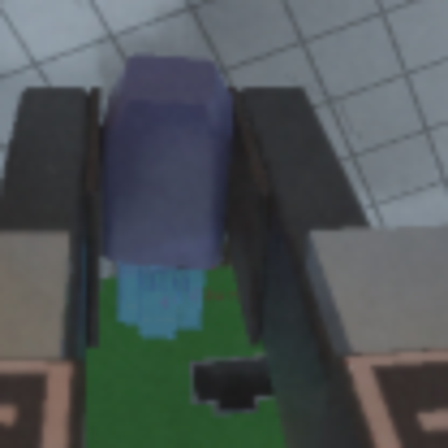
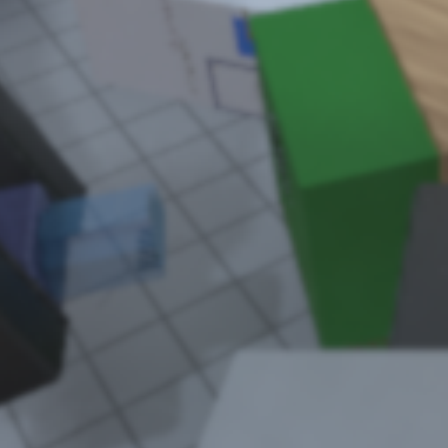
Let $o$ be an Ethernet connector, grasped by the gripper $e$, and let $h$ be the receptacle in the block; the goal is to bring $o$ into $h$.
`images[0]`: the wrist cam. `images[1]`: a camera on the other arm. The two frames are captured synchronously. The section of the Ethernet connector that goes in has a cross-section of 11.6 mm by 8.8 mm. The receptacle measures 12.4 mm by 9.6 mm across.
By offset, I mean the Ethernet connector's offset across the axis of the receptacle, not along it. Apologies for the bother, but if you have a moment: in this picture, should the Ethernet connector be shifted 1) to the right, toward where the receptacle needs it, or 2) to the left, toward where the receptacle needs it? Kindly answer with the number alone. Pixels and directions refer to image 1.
1

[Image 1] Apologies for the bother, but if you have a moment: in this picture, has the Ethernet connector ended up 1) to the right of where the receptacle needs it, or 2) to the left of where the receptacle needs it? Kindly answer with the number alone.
2

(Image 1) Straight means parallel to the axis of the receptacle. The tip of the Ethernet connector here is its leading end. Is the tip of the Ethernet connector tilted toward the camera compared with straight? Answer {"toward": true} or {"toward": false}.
{"toward": true}

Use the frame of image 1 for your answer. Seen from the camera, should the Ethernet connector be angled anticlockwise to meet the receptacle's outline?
Yes

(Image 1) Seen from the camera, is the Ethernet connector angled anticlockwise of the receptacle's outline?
No

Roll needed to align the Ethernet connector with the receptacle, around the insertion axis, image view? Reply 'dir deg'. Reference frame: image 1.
ccw 6

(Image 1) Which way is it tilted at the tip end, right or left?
left

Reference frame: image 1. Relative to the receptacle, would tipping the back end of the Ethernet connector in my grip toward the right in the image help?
No

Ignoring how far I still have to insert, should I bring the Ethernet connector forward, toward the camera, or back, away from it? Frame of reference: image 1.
I should bring it forward.

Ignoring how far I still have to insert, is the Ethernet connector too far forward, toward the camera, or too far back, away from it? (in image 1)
It's too far back.
